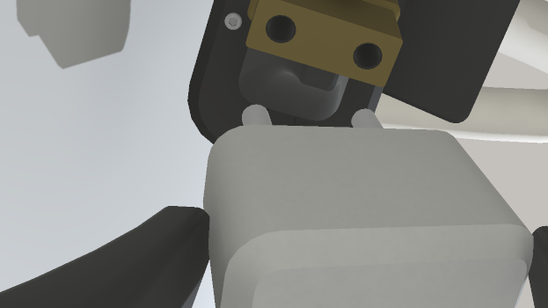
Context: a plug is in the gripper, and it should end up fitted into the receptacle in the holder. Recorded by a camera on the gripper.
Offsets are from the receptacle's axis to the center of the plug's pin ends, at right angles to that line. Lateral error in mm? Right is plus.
-2.6 mm

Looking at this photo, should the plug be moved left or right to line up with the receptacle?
It should be moved right.

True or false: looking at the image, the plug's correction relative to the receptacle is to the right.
True

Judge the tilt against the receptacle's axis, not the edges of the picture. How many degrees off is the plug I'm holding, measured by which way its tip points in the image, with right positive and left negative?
-13°

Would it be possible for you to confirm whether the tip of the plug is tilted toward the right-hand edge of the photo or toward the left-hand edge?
It is tilted toward the left-hand edge.

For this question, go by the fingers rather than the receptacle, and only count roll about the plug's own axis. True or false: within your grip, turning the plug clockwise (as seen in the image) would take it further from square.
True

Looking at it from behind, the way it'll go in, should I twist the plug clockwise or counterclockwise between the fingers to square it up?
counterclockwise

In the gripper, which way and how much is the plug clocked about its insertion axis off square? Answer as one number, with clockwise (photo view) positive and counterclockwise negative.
10°

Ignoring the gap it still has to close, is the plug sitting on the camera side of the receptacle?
No

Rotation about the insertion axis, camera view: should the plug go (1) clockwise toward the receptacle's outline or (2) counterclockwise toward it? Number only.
1

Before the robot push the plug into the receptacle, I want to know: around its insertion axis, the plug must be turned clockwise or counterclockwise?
Clockwise

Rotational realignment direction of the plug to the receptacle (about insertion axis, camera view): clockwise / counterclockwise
clockwise
